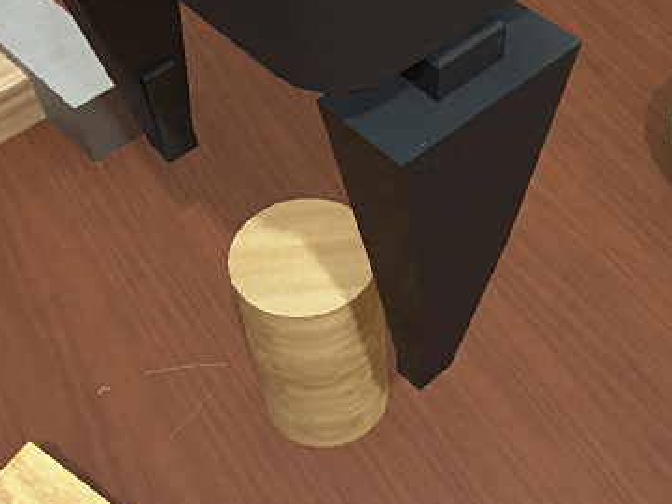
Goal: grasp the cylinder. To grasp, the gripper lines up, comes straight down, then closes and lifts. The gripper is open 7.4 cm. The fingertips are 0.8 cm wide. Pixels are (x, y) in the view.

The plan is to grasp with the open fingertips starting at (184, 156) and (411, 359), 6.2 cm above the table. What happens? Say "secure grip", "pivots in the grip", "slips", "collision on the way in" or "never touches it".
never touches it
